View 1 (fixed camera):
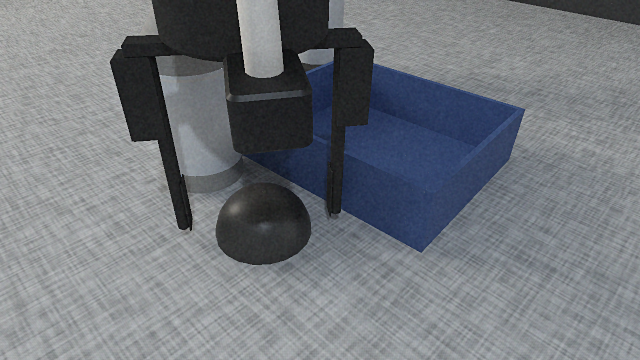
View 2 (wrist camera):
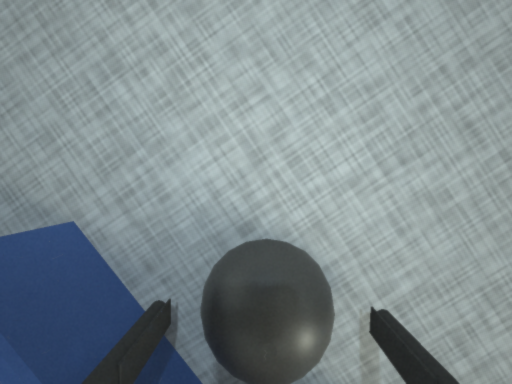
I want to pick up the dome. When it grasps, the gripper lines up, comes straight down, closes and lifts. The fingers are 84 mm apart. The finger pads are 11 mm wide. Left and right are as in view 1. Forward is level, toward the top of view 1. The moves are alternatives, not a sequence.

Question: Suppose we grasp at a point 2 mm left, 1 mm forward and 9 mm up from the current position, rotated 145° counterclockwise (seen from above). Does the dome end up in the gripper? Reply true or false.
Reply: false

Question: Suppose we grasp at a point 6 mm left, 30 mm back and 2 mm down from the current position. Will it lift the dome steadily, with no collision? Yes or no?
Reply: No

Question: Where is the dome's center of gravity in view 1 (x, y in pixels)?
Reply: [263, 216]

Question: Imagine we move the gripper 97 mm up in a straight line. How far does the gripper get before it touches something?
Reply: All the way
